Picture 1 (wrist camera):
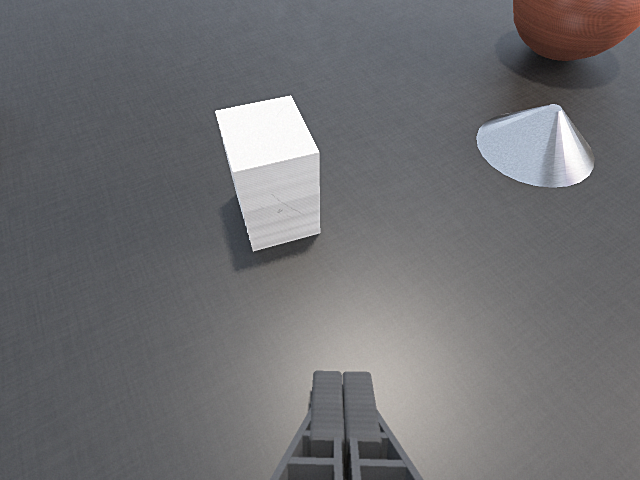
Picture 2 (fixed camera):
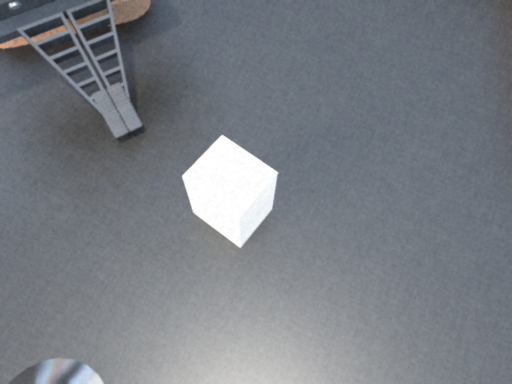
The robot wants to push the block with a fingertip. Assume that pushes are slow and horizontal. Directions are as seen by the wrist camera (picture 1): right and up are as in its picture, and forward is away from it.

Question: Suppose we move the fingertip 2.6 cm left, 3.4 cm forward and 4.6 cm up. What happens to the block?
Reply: It slides, and turns clockwise by about 25° (seen from above).

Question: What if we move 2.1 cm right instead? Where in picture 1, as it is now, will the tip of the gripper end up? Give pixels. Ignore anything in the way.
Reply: (418, 388)

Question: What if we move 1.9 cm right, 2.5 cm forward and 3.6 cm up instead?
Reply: (393, 252)
